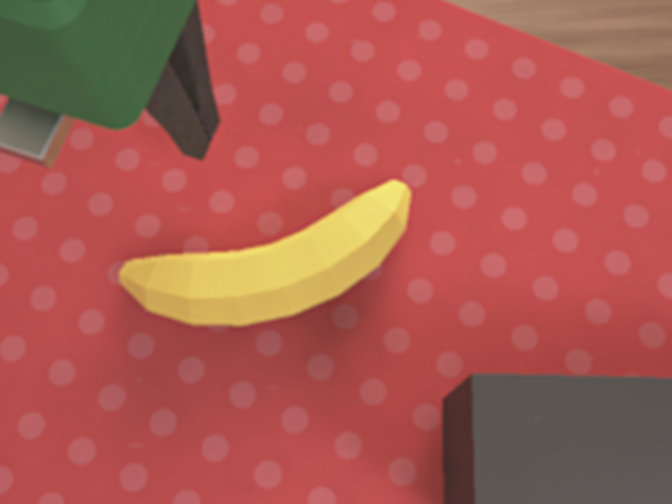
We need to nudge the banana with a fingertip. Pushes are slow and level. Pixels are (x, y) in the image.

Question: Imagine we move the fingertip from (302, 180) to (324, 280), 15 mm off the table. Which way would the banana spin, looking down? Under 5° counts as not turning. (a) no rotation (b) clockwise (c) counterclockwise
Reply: b
